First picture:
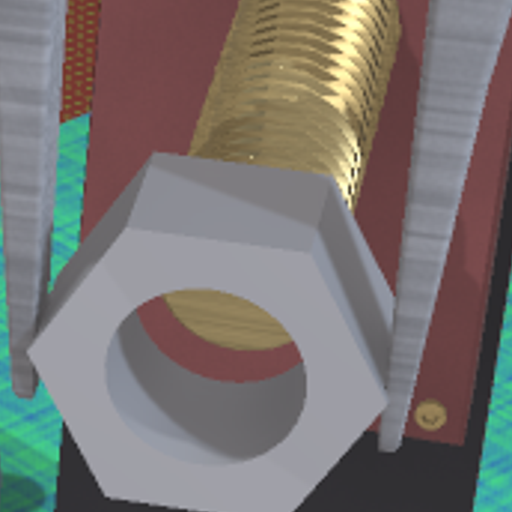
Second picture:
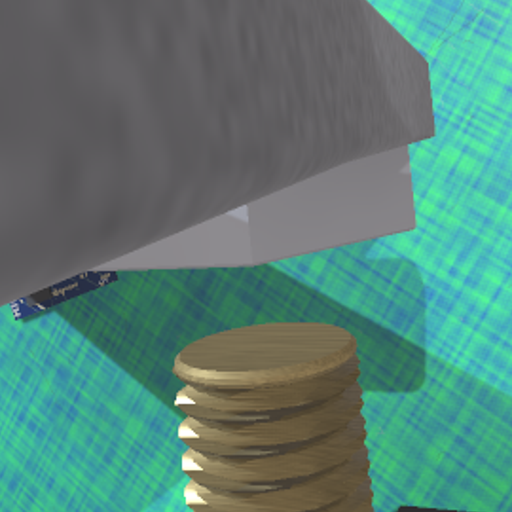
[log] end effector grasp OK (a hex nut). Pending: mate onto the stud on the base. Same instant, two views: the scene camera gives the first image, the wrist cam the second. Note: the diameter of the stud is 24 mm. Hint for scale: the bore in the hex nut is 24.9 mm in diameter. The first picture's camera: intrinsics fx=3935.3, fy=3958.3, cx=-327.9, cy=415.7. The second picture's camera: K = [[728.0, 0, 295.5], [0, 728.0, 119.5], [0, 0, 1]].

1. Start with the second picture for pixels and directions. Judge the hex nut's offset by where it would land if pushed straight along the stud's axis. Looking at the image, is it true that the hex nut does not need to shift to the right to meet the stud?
No
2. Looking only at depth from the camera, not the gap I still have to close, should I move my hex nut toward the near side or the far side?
Toward the far side.
